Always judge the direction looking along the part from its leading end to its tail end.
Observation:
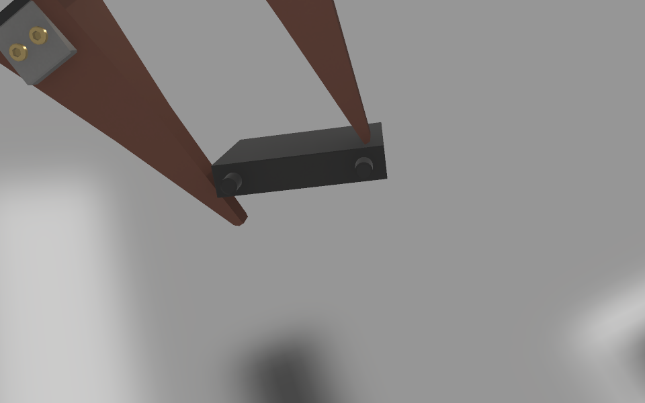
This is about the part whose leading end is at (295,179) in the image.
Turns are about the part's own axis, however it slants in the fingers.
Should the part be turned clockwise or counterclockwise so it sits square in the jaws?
counterclockwise
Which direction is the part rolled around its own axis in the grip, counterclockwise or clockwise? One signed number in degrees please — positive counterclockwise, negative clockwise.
-27
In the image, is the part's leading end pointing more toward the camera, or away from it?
toward
